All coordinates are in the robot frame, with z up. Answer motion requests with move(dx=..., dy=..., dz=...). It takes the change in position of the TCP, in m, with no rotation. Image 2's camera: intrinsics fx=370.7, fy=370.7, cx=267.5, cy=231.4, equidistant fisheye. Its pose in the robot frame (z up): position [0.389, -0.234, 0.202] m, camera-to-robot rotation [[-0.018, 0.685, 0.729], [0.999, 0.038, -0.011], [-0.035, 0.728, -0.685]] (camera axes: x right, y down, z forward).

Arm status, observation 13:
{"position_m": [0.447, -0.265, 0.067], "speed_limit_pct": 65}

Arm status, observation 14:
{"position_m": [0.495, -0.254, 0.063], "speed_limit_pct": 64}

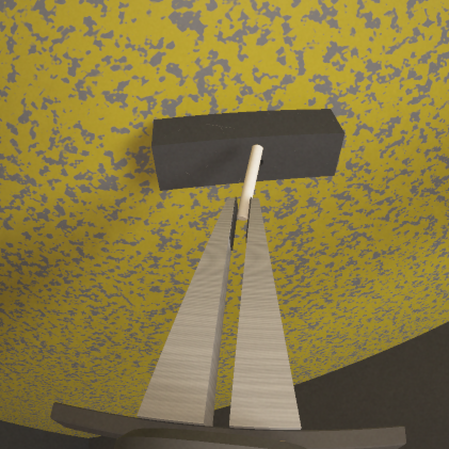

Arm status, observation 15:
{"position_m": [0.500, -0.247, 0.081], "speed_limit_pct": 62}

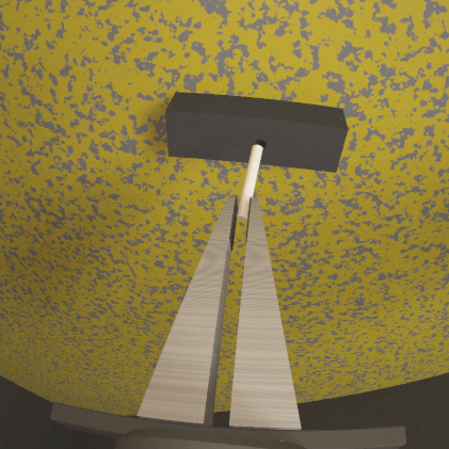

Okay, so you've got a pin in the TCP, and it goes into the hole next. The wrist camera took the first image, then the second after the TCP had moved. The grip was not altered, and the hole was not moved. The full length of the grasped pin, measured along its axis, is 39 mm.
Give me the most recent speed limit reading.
62%
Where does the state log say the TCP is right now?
[0.500, -0.247, 0.081]
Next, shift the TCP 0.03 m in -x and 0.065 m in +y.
move(dx=-0.030, dy=0.065, dz=0.000)
